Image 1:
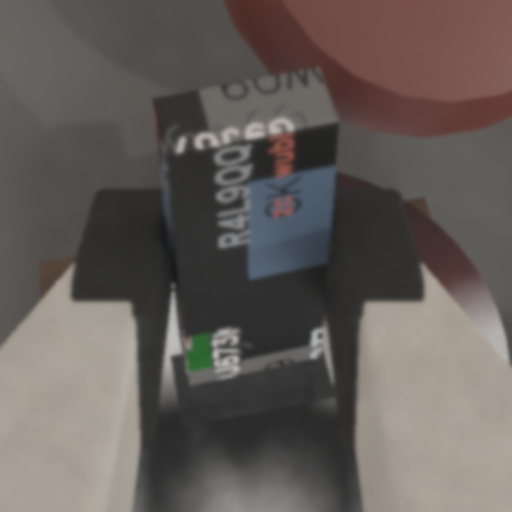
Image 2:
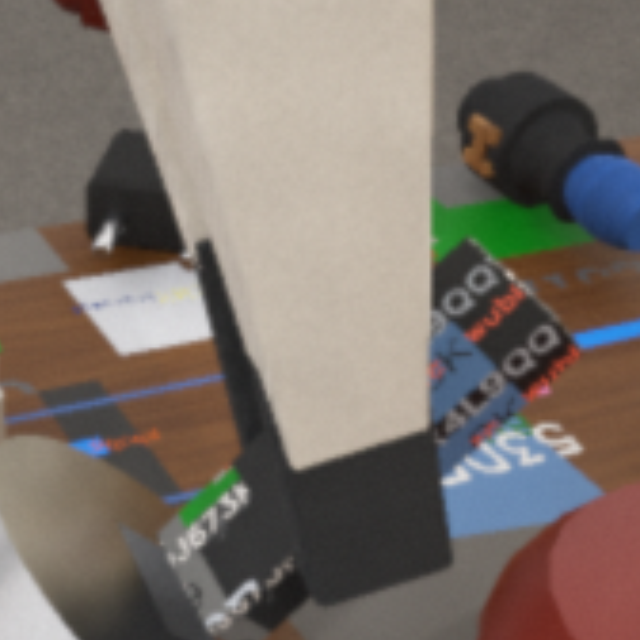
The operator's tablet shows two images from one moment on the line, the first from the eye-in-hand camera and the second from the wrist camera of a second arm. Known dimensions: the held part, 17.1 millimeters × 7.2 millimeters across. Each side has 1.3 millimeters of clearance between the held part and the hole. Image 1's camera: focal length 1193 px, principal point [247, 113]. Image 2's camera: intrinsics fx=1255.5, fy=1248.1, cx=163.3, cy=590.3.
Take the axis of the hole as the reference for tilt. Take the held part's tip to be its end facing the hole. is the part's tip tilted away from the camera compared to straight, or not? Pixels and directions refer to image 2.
no
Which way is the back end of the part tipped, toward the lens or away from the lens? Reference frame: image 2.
Away from the lens
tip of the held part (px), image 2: [199, 594]
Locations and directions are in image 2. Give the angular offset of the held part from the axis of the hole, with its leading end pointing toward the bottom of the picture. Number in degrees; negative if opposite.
-1.4
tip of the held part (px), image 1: [249, 347]
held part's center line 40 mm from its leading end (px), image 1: [245, 159]
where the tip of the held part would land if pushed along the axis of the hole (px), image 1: [249, 352]
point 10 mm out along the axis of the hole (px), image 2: [231, 530]
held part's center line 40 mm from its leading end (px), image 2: [464, 347]
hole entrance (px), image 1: [252, 376]
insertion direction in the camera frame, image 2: [-0.67, 0.67, 0.32]
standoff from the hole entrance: 0.001 m
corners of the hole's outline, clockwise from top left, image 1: [170, 355], [318, 328], [335, 397], [182, 426]
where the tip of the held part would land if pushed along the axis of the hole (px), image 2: [190, 602]
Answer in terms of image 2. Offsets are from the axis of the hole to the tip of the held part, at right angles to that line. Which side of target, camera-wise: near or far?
Far.
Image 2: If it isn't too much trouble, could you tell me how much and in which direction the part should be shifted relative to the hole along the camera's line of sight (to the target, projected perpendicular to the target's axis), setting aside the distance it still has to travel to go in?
2 mm toward the camera
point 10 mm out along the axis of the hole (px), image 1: [252, 340]
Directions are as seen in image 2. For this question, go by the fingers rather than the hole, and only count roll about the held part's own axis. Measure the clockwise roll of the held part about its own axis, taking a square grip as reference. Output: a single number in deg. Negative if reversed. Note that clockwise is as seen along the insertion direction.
-13.4
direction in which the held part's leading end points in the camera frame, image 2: [-0.69, 0.66, 0.29]
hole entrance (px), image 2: [170, 590]
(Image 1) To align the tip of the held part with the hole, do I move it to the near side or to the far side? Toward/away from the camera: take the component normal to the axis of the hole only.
near side
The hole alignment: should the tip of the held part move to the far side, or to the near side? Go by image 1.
near side
